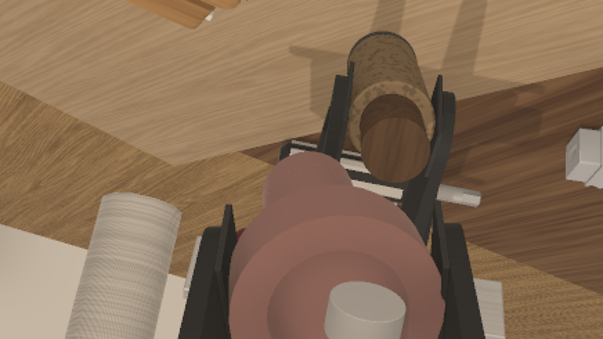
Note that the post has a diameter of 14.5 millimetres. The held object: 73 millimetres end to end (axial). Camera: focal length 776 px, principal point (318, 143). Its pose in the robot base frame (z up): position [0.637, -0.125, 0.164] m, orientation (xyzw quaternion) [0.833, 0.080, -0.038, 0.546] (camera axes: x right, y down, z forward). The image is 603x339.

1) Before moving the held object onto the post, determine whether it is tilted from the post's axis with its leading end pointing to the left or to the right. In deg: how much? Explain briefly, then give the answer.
Leading end at (307, 193)
50 mm back along its center line: (340, 323)
If it were straight, that would be at (290, 325)
The difference has a component of 50.2 px to the right
At about 6.61 px/mm, that's 50.2 / 6.61 = 7.6 mm
Its back end leans asin(7.6 / 50) = 9° that way, so its leading end points to the left
=> left, 9°
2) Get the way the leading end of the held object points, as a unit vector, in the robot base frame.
[-0.15, -0.74, -0.66]
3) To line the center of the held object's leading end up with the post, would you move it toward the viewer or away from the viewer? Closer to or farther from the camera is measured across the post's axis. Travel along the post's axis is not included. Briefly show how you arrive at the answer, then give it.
Leading end at (307, 193), post at (395, 150)
Gap along the axis ≈ 1.6 mm
Pushed straight on, it lands at (307, 190)
Its miss has a component of 39.6 px away from the viewer
Scale that way ≈ 4.41 px/mm
Offset = 39.6 / 4.41 = 9.0 mm
=> toward
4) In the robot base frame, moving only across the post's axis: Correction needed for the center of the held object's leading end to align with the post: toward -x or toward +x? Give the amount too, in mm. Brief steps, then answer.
Move to the right ≈ 18.5 mm, along [0.98, 0.13, -0.14]
Move away from the viewer ≈ -9.0 mm, along [0.19, -0.68, 0.71]
x: 18.5 × 0.98 + -9.0 × 0.19 = 16.4 mm
=> +x, 16.4 mm
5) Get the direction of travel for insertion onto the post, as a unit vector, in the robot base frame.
[0.00, -0.73, -0.69]
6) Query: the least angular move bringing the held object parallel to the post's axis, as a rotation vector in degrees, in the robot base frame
[2, -6, 6]
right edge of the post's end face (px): (430, 150)
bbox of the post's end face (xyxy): [360, 117, 430, 182]
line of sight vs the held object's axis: 24°
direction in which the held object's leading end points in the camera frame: [-0.11, -0.33, 0.94]
